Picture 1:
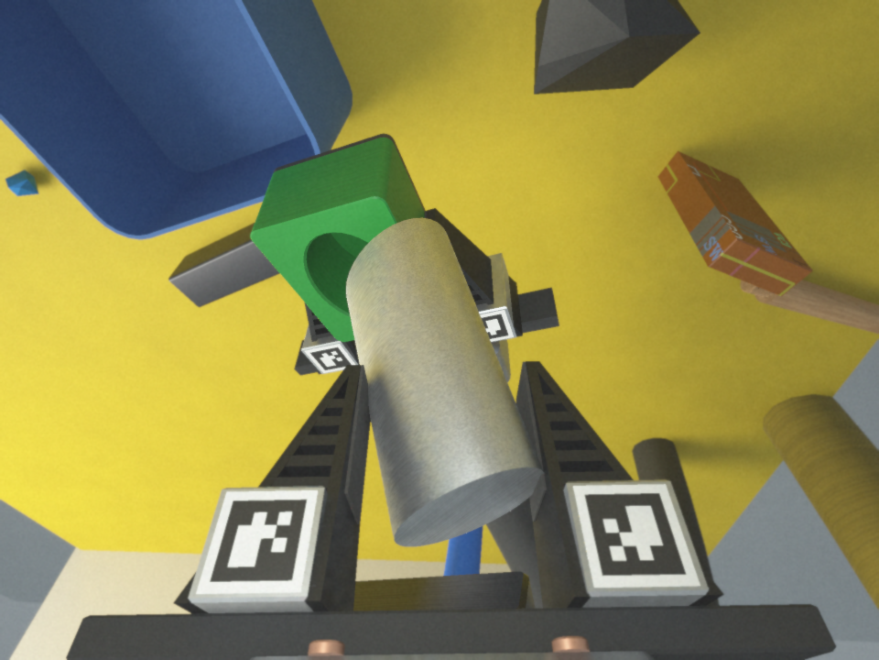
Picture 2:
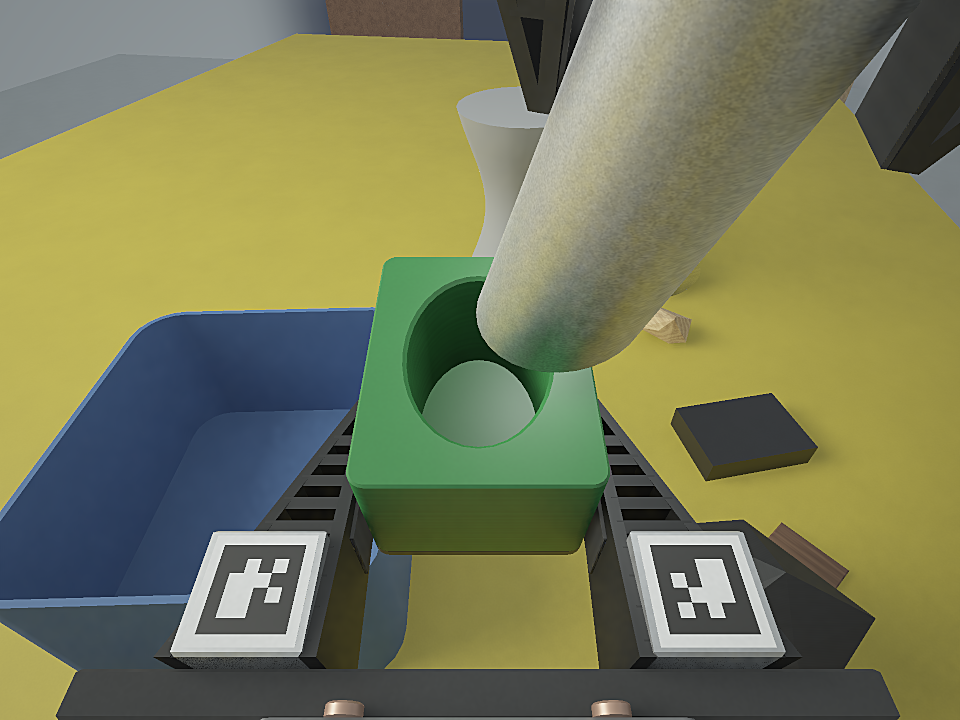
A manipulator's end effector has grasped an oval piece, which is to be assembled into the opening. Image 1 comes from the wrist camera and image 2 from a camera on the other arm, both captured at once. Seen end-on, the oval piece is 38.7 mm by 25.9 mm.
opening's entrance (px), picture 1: [356, 282]

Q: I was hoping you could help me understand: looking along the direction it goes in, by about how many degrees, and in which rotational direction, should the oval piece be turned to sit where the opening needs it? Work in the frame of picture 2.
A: 49.2° counterclockwise

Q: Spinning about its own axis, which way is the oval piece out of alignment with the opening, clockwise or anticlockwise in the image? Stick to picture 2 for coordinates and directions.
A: It's out clockwise.

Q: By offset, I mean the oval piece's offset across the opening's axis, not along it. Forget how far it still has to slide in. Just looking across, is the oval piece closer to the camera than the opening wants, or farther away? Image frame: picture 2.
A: farther away
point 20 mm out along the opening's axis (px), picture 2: [478, 265]
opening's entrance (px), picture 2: [478, 350]
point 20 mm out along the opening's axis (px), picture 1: [348, 335]
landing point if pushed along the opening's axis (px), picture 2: [563, 326]
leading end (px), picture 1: [396, 272]
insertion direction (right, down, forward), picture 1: [0.01, -0.79, 0.61]
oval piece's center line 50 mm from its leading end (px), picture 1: [444, 436]

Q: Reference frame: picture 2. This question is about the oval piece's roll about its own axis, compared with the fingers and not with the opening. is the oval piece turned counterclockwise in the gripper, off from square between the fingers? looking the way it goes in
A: no

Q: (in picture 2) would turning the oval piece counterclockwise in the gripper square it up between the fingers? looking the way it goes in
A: yes
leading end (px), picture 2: [568, 301]

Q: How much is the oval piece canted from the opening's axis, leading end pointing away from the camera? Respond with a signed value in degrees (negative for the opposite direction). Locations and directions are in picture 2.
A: 3.6

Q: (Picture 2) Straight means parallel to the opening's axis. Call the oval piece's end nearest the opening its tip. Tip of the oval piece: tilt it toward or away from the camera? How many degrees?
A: Toward, 3.6°
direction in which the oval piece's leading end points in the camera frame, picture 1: [-0.26, -0.77, 0.58]
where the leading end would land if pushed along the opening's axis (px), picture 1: [398, 256]
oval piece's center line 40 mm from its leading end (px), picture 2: [699, 86]
